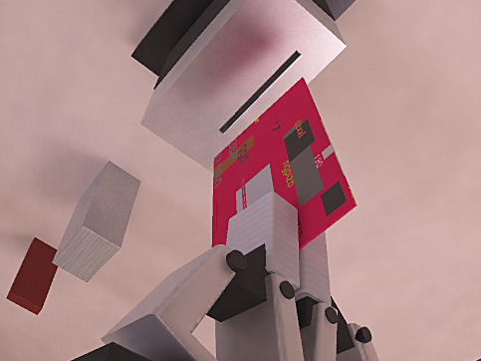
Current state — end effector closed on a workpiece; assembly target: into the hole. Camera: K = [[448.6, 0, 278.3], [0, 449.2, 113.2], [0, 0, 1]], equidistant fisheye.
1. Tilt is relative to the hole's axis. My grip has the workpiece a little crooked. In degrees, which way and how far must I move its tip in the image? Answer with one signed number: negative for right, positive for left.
-4°
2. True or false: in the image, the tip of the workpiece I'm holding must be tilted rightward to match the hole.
True
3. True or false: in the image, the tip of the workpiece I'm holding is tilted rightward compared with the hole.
False
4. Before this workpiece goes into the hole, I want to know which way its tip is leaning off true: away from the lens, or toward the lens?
Away from the lens
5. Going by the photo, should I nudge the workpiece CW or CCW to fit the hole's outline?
Nudge it 5° CCW.
